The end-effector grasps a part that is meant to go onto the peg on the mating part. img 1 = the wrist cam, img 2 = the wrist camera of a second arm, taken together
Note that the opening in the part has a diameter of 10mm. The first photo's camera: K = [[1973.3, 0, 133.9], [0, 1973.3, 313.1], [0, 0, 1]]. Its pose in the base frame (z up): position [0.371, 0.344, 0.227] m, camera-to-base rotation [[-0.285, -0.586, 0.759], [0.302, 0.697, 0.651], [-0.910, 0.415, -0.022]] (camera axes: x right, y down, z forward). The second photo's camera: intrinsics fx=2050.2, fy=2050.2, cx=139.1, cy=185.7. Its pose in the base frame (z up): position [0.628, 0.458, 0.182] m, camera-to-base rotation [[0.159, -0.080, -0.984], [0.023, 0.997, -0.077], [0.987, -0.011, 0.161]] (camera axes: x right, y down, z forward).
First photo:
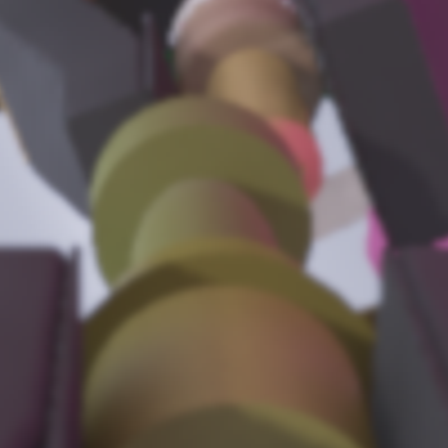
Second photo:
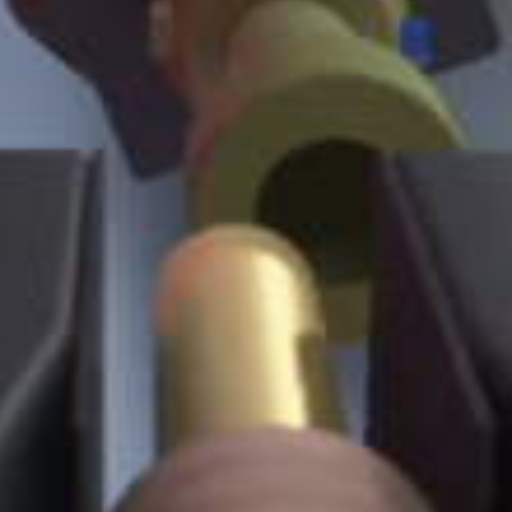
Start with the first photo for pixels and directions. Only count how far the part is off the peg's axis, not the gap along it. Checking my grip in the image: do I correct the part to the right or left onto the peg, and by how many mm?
Right, 7 mm

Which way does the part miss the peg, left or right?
left
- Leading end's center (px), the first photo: (198, 199)
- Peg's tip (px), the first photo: (273, 176)
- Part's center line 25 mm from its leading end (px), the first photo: (208, 291)
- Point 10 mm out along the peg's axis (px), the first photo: (281, 207)
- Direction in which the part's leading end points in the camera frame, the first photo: [0.00, -0.33, 0.95]
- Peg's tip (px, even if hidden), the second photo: (233, 290)
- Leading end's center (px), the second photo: (333, 214)
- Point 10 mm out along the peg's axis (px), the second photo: (226, 233)
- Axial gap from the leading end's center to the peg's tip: 7 mm
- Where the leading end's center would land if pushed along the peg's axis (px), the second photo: (344, 253)
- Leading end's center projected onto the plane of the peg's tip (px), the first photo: (195, 177)
